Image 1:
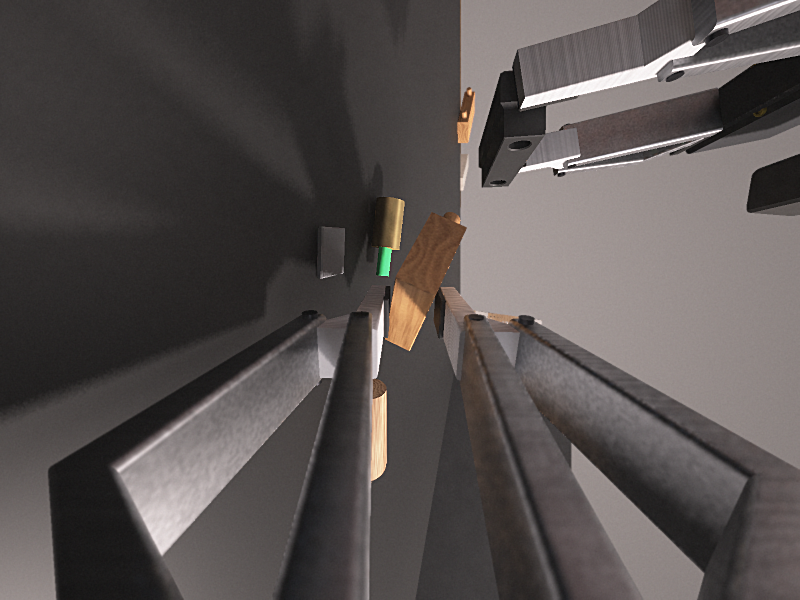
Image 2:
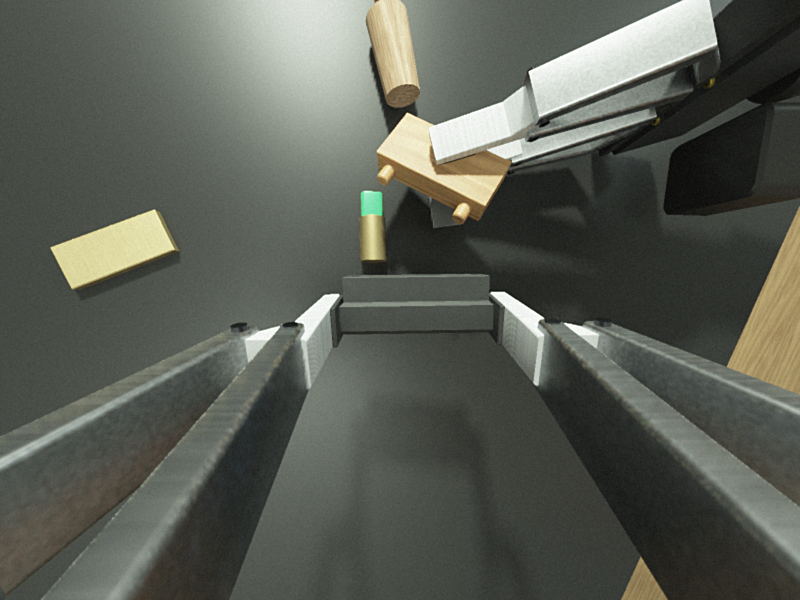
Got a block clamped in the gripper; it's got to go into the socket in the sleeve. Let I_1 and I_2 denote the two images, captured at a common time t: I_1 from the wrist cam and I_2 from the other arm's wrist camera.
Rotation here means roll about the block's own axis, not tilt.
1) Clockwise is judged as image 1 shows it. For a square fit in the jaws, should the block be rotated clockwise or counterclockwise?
Counterclockwise
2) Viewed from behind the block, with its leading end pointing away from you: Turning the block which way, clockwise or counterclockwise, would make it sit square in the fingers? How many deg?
6 deg counterclockwise
